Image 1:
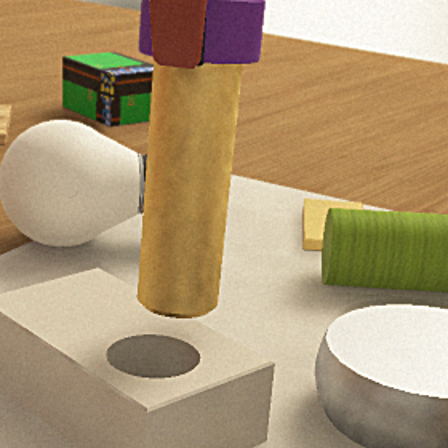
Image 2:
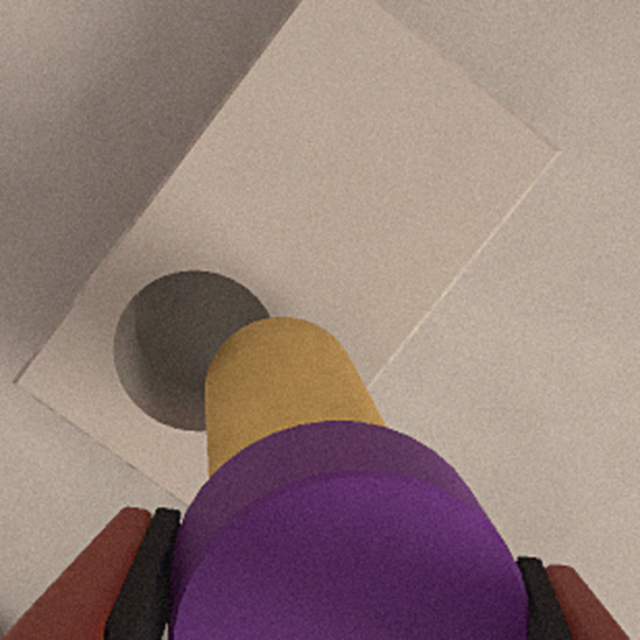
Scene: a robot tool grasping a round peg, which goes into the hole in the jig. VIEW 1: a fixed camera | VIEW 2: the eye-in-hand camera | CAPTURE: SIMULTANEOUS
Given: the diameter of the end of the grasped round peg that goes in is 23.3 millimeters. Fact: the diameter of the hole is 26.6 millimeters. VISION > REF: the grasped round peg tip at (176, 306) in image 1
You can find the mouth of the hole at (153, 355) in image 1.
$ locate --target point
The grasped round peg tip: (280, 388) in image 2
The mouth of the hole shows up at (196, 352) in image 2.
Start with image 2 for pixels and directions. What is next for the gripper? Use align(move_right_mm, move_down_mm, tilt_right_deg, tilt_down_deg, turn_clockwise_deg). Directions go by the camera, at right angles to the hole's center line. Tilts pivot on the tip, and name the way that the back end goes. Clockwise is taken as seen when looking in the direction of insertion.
align(-13.6, -3.6, -5, -1, 0)
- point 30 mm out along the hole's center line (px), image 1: (157, 256)
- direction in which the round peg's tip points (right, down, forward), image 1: [-0.07, 0.92, 0.38]
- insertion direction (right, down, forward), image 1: [-0.04, 0.89, 0.46]
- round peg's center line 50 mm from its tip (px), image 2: (312, 503)
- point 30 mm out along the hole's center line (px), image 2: (177, 401)
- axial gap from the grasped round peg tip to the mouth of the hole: 9.7 mm
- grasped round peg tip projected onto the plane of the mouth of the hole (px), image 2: (281, 373)
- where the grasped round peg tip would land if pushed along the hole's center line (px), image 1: (175, 336)
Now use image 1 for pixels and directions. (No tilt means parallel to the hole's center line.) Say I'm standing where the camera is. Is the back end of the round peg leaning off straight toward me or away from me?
Away
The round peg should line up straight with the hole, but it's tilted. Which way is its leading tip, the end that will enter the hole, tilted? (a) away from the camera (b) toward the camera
b
